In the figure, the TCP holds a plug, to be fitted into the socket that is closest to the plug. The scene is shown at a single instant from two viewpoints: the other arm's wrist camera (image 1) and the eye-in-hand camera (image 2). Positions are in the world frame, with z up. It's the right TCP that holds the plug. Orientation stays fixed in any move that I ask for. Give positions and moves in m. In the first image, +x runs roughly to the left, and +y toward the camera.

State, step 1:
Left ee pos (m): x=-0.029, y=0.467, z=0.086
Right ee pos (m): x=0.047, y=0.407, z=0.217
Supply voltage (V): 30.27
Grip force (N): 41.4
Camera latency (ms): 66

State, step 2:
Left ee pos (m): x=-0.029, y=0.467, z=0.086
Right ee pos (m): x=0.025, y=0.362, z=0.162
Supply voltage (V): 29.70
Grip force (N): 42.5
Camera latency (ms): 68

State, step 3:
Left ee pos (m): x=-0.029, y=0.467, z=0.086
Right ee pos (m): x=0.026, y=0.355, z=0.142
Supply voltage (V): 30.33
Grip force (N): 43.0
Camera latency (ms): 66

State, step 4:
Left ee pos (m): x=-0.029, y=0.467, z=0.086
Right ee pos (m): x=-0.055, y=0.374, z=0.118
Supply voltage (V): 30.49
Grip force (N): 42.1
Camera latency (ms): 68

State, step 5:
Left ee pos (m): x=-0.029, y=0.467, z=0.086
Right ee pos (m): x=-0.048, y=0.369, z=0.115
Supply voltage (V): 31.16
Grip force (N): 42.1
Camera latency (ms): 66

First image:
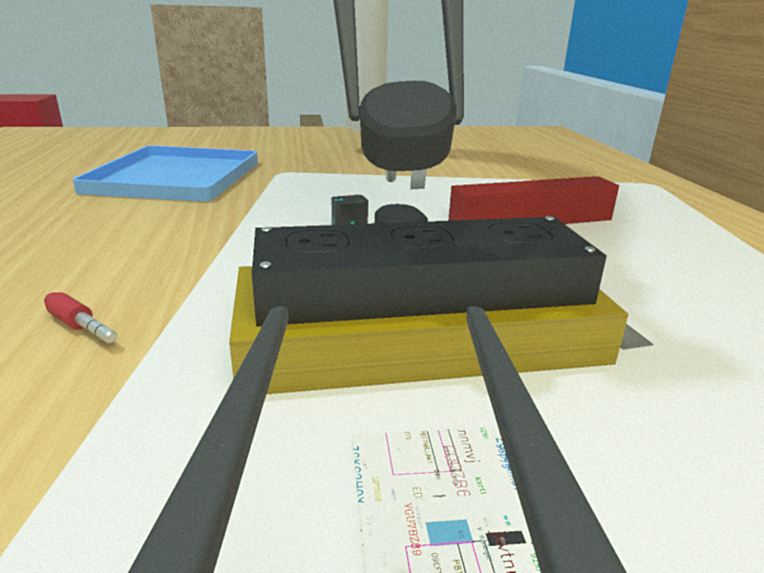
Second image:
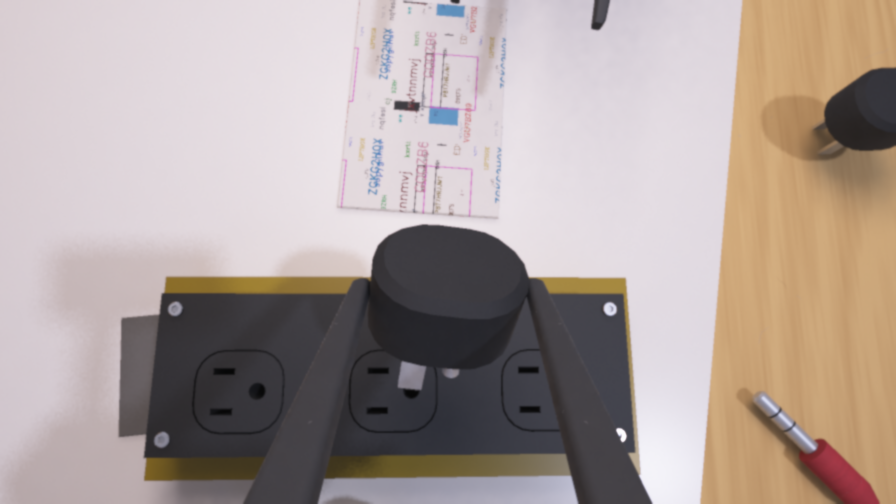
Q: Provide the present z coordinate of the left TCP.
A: 0.086

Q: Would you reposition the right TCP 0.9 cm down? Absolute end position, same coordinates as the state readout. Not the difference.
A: x=-0.048, y=0.369, z=0.106
